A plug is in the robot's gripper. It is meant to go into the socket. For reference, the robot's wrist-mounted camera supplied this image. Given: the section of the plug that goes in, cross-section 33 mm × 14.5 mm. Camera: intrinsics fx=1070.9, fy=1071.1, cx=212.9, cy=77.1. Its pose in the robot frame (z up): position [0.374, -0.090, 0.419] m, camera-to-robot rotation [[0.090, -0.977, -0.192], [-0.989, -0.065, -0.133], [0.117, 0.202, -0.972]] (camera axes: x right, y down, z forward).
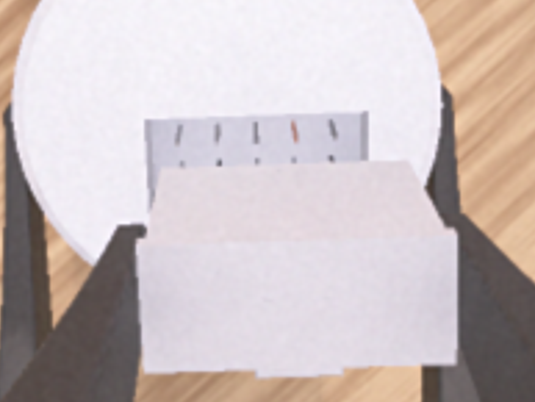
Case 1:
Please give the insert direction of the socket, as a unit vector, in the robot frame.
[0.03, -0.13, -0.99]
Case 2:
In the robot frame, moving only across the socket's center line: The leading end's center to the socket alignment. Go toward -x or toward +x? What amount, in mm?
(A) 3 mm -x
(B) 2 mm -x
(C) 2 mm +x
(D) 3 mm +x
C
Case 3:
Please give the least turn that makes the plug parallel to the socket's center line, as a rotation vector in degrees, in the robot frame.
[0, 0, 0]
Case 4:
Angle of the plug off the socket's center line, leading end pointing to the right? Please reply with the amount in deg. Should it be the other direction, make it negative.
0
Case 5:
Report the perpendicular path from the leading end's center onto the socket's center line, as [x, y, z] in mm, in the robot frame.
[1.5, 3.6, -0.4]
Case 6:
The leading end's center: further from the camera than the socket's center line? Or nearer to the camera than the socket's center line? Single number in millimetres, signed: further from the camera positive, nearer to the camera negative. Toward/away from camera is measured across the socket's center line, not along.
2
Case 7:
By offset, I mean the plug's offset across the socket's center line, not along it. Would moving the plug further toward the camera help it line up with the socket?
Yes
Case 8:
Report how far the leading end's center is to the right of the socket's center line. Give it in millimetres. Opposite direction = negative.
3
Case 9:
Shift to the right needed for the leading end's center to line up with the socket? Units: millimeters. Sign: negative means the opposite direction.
-3
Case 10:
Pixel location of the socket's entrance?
(257, 163)
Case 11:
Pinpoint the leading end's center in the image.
(285, 214)
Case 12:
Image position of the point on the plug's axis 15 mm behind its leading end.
(291, 257)
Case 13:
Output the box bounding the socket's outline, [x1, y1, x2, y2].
[143, 111, 369, 214]
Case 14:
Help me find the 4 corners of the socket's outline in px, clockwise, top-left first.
(143, 119), (368, 111), (369, 207), (149, 214)
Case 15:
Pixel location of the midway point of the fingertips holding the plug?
(291, 249)
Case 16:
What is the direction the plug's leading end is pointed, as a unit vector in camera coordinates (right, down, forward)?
[0.02, -0.22, 0.98]
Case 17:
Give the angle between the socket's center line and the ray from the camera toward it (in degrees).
17
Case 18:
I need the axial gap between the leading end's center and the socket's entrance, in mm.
17
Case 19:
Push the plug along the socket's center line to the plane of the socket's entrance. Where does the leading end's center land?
(280, 175)
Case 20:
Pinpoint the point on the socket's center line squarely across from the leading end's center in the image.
(259, 201)
